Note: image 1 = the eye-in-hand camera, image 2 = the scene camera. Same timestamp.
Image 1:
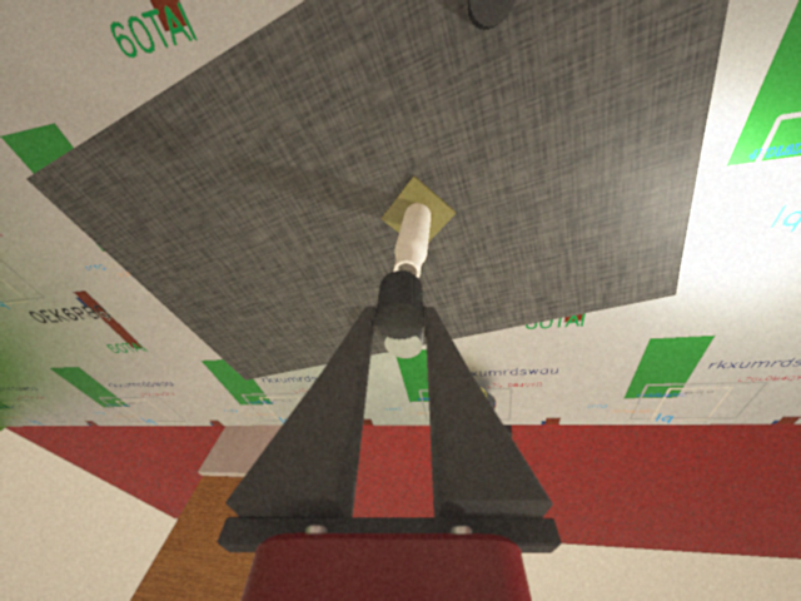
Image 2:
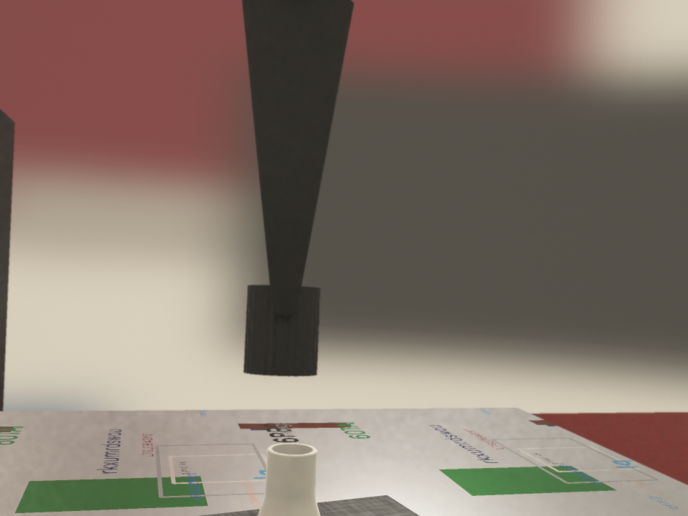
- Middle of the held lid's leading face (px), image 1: (401, 288)
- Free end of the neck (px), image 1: (406, 272)
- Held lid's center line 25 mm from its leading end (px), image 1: (399, 318)
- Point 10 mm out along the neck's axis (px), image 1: (404, 281)
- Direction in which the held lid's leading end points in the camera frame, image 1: [0.00, -0.64, 0.77]
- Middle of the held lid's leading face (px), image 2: (280, 373)
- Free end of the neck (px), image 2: (292, 449)
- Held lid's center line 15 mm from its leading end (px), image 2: (282, 326)
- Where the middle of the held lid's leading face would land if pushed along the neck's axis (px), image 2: (276, 449)
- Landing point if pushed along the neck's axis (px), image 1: (405, 265)
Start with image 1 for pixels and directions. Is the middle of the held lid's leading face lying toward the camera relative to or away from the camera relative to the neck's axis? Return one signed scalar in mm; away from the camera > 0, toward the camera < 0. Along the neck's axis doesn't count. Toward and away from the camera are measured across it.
-4.8
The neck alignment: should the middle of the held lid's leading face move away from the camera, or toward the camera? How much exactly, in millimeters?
Away, 4.8 mm
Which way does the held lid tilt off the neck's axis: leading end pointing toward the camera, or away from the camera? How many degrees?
Away, 1 degree
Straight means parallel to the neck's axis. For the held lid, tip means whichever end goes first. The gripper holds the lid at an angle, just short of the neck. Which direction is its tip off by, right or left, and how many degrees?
Left, 5 degrees
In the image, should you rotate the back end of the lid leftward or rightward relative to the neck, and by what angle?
Leftward, 5°
